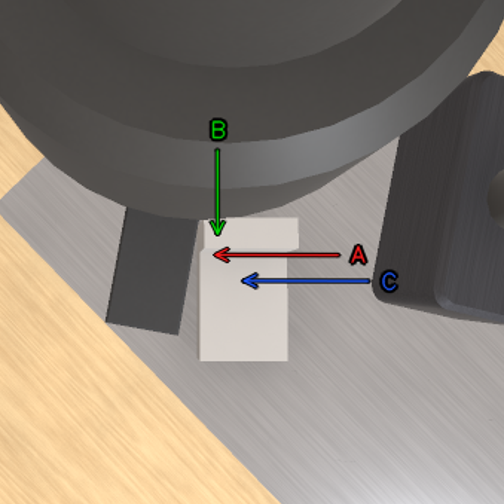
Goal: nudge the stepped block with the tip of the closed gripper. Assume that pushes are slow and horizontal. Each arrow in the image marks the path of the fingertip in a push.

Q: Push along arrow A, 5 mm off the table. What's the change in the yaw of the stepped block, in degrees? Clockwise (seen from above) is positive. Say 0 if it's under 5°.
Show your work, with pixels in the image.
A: The push goes from (338, 255) to (215, 254).
In the image, it goes mostly left.
The center of mass is at (242, 281).
The push's line passes above the center of mass.
Pushing left, above the center of mass, turns it counterclockwise.
Answer: -41
